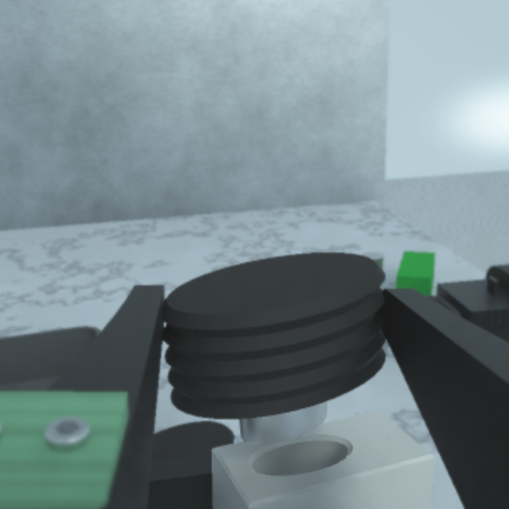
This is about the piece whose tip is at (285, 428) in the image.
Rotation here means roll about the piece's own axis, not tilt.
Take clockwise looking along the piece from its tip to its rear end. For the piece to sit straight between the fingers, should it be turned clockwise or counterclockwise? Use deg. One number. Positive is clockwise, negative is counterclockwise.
-19
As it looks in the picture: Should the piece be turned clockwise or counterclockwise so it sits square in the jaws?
Clockwise
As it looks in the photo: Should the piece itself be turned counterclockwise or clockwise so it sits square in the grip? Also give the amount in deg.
Clockwise, 19°
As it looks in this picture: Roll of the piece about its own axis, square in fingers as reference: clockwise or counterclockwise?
Counterclockwise
